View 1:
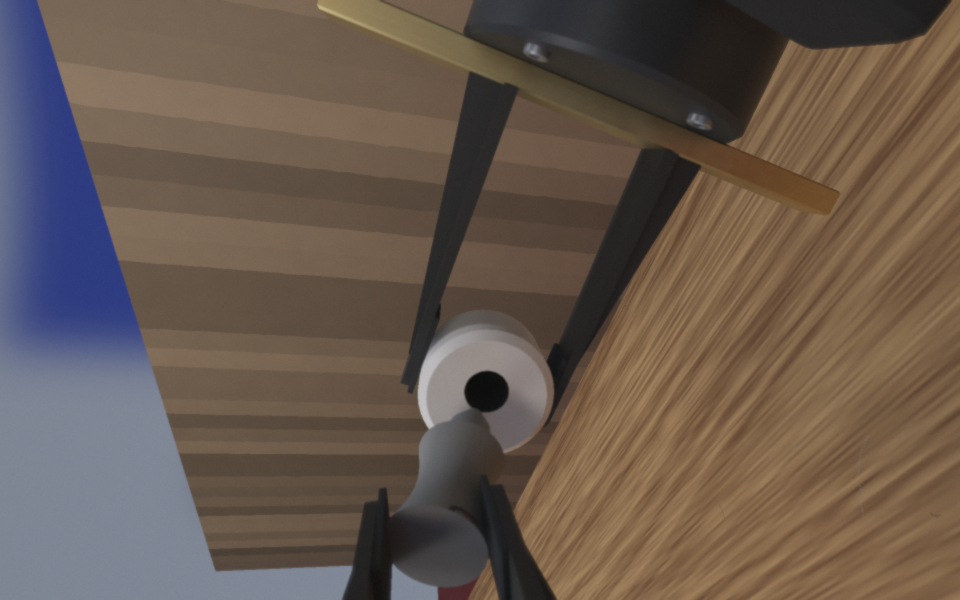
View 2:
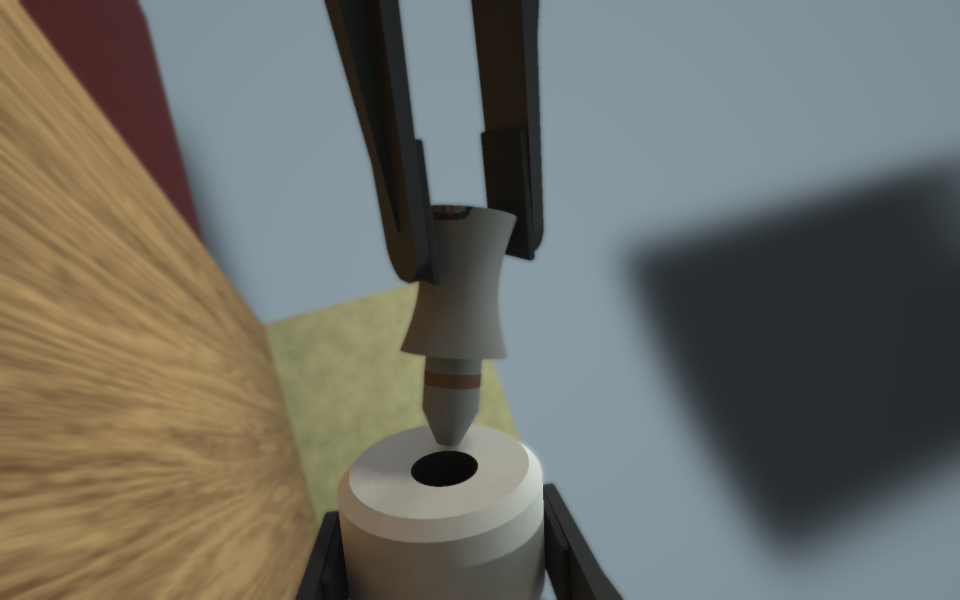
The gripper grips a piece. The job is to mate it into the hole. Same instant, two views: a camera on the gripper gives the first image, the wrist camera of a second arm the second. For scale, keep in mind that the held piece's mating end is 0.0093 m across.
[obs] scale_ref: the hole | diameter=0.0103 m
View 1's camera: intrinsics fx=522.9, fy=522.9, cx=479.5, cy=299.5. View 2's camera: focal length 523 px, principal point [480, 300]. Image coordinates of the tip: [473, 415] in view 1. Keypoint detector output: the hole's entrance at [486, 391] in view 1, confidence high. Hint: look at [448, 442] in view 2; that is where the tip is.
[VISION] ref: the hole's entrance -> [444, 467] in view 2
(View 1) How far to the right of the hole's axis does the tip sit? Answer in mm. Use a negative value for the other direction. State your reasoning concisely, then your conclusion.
Tip at [473, 415], hole at [486, 391]
Gap along the axis ≈ 1.0 mm
Pushed straight in, it lands at [473, 413]
Its miss has a component of 15.5 px to the left
Scale that way ≈ 4.39 px/mm
Offset = 15.5 / 4.39 = 3.5 mm
Final answer: -3.5
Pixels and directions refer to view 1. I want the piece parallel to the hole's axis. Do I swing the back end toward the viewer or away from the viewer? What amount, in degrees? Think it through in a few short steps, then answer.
Tip at [473, 415]
30 mm back along its center line: [444, 514]
If it were straight, that would be at [480, 493]
The difference has a component of 19.2 px away from the viewer
At about 5.06 px/mm, that's 19.2 / 5.06 = 3.8 mm
Its back end leans asin(3.8 / 30) = 7° that way, so its tip points toward the viewer
Final answer: toward, 7°
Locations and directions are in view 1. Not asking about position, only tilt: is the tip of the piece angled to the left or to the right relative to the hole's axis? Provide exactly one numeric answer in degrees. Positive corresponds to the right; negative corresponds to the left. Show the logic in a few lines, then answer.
Tip at [473, 415]
30 mm back along its center line: [444, 514]
If it were straight, that would be at [480, 493]
The difference has a component of 39.3 px to the left
At about 5.78 px/mm, that's 39.3 / 5.78 = 6.8 mm
Its back end leans asin(6.8 / 30) = 13° that way, so its tip points to the right
Final answer: 13
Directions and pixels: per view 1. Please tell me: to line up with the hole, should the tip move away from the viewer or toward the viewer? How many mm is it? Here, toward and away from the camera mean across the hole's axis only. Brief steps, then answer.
View 1: tip at [473, 415], hole at [486, 391]
View 2: tip at [448, 442], hole at [444, 467]
Let g be the gap along the axis, d the offset away from view 1's camera, and s the offset to the right in view 1
s ≈ -3.5 mm
In view 1 it looks 4.7 mm out along the axis: 0.41 g + 0.91 d + 0.03 s = 4.7
In view 2 it looks 3.8 mm out along the axis: 0.86 g + 0.45 d - 0.23 s = 3.8
Solving: g = 0.9 mm, d = 4.9 mm
Final answer: toward, 4.9 mm
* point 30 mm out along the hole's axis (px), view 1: [497, 463]
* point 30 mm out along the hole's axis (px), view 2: [429, 273]
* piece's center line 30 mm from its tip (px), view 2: [460, 259]
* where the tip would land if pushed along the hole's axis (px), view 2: [448, 448]
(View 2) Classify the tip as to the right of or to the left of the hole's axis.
right
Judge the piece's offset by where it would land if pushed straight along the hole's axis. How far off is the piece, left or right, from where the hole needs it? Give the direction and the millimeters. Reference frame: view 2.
0.8 mm right
